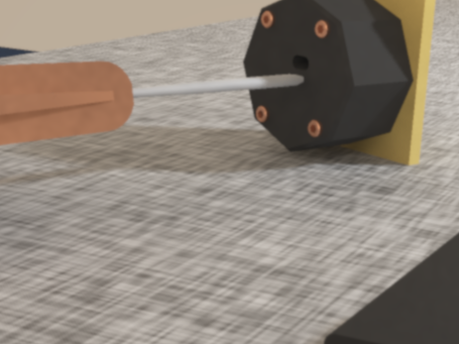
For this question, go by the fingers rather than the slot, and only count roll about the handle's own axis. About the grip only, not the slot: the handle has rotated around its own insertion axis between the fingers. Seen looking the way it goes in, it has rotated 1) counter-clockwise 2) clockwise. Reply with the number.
2

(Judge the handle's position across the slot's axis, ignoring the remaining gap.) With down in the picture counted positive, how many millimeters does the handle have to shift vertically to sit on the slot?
-6.4 mm

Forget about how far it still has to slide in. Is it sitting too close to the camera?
Yes

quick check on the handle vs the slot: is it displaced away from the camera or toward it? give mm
toward the camera, 1.2 mm

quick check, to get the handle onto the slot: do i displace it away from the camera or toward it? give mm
away from the camera, 1.2 mm
